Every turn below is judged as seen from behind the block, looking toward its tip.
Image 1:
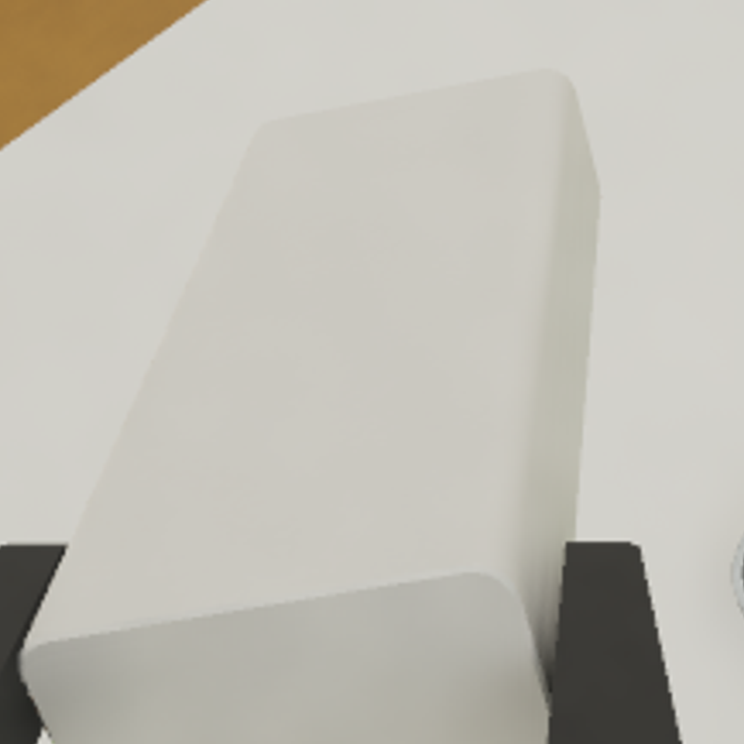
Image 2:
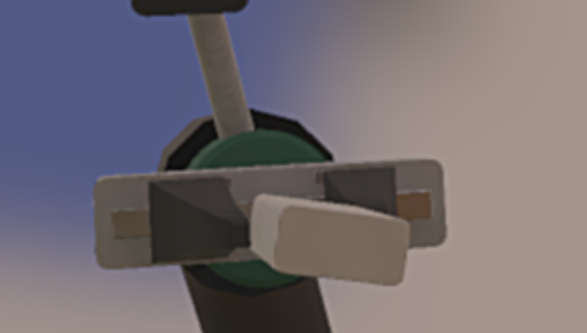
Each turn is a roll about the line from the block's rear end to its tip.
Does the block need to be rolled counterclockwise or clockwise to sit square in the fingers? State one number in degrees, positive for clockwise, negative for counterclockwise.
11
